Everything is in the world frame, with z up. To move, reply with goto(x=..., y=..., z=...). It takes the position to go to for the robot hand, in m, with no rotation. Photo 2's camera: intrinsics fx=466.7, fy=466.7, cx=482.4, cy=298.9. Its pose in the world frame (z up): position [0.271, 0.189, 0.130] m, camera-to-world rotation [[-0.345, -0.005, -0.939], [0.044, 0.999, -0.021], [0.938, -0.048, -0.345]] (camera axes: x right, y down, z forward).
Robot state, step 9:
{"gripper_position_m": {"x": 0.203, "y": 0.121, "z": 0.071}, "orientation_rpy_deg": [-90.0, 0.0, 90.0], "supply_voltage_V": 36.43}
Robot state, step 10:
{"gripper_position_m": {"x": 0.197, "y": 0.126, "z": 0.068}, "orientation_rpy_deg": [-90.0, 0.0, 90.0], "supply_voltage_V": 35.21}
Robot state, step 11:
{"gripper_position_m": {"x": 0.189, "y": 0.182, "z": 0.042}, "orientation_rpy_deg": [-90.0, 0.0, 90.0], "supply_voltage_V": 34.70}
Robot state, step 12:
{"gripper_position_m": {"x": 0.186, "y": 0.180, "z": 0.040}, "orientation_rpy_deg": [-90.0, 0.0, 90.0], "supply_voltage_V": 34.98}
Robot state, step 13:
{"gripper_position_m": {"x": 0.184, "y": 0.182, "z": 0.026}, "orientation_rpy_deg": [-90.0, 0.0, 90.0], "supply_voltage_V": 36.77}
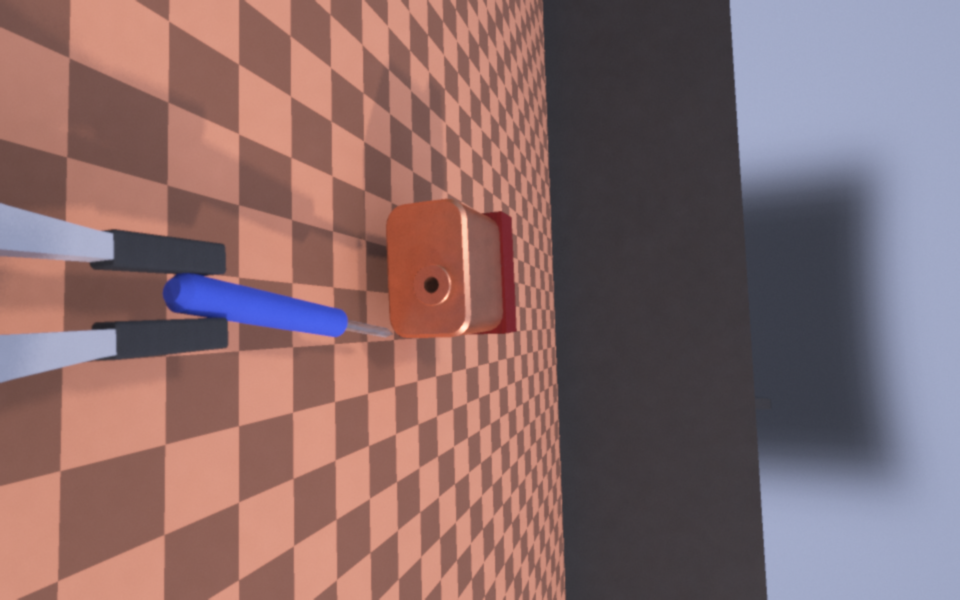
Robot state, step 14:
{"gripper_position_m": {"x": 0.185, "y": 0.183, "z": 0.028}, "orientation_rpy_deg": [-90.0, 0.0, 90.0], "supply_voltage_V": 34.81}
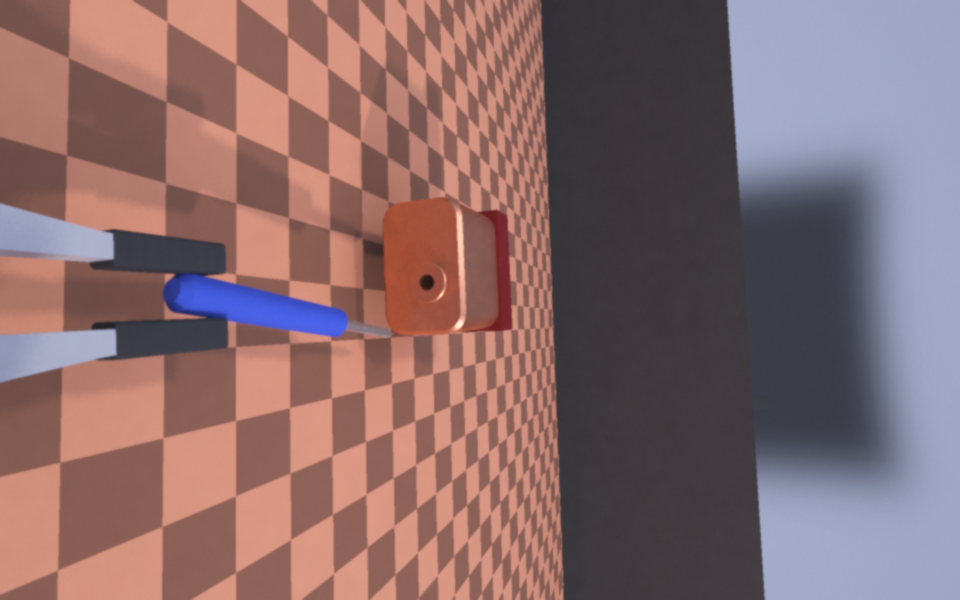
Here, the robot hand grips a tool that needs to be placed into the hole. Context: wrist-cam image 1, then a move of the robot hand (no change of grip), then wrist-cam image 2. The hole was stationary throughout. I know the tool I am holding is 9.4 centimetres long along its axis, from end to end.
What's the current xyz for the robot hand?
{"x": 0.185, "y": 0.183, "z": 0.028}
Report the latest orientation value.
[-90.0, 0.0, 90.0]
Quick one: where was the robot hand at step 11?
{"x": 0.189, "y": 0.182, "z": 0.042}
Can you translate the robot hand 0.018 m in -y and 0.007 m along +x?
goto(x=0.192, y=0.165, z=0.028)
